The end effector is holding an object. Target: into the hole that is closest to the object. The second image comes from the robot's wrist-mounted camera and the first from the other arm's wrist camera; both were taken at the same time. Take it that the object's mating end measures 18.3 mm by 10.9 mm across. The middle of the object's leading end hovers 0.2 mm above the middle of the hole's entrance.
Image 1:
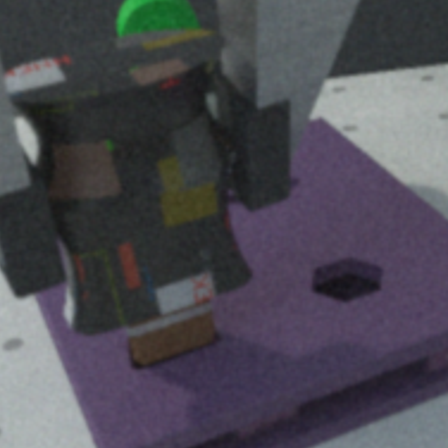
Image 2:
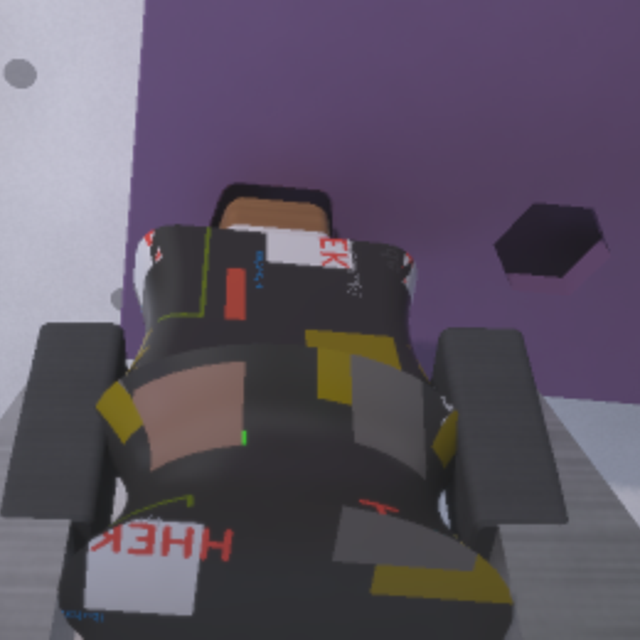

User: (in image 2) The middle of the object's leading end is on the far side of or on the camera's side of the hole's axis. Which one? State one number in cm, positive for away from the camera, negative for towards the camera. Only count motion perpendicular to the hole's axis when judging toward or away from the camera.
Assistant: 0.06
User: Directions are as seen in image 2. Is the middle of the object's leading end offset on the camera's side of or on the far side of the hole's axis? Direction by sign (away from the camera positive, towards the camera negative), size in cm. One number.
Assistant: 0.06
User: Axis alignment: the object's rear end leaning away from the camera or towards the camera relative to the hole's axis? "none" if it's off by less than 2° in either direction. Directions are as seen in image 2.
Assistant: none
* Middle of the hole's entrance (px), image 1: [170, 340]
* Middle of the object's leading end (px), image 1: [171, 341]
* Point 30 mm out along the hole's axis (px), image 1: [143, 222]
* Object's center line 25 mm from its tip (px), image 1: [149, 243]
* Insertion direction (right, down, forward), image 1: [0.10, 0.80, 0.60]
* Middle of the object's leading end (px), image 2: [273, 227]
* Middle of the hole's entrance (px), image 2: [274, 223]
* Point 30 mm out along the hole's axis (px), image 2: [277, 358]
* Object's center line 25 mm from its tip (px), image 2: [277, 337]
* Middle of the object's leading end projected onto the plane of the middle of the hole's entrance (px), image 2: [273, 227]
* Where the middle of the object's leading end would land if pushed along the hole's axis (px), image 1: [171, 341]
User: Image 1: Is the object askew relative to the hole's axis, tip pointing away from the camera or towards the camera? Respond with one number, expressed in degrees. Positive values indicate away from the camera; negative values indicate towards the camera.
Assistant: 0
